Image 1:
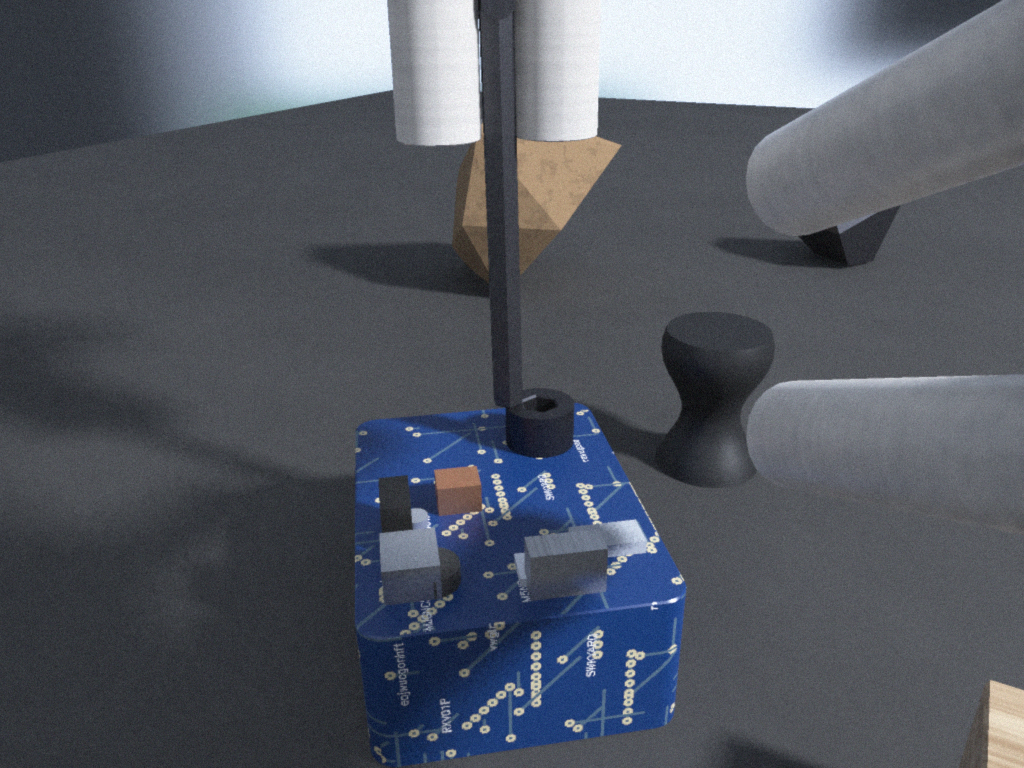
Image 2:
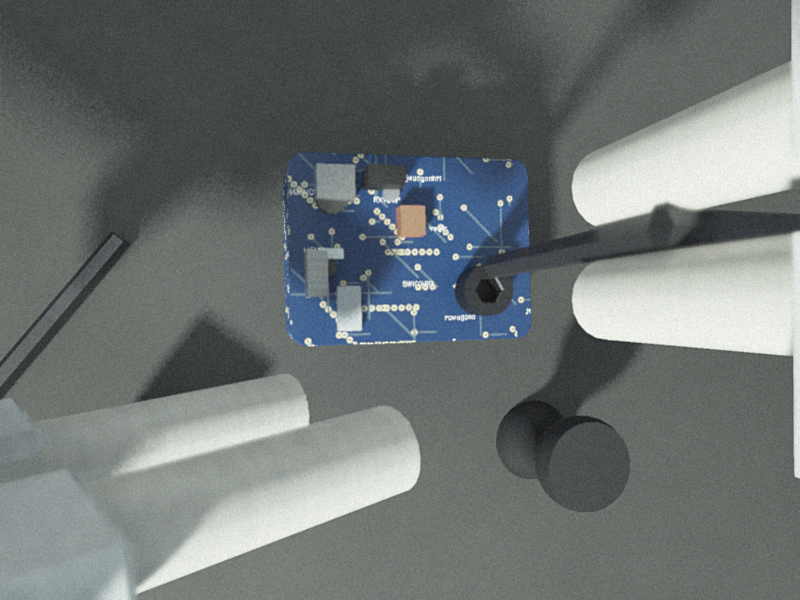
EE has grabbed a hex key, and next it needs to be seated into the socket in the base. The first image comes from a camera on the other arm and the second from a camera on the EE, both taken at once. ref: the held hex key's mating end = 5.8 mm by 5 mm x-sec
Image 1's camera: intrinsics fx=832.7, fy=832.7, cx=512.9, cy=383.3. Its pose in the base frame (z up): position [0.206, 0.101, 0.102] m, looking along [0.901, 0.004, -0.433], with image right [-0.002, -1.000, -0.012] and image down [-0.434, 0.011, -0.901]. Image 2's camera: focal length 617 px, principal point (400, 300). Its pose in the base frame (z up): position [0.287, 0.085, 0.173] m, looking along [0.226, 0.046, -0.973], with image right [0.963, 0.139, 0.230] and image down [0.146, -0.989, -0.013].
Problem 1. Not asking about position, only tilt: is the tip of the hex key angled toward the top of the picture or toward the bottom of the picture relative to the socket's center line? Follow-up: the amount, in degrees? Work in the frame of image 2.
1 deg down

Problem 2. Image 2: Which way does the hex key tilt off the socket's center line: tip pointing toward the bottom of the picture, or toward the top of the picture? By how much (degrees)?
1 deg down

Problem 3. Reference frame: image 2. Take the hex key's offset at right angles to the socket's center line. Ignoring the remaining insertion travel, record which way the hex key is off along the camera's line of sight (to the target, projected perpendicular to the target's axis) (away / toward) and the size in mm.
Away, 1.8 mm

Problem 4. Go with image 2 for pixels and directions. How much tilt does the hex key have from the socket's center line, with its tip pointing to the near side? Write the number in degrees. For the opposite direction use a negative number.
0
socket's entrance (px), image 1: (539, 403)
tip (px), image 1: (508, 402)
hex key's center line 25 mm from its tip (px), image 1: (504, 271)
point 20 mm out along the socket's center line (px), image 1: (540, 300)
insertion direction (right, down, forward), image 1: [0.01, 0.90, 0.43]
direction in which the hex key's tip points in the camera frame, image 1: [0.02, 0.90, 0.44]
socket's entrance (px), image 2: (489, 290)
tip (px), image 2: (494, 266)
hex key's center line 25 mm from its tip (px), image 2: (540, 257)
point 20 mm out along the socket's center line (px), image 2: (524, 287)
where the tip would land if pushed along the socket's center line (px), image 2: (493, 266)
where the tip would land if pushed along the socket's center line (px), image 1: (508, 402)
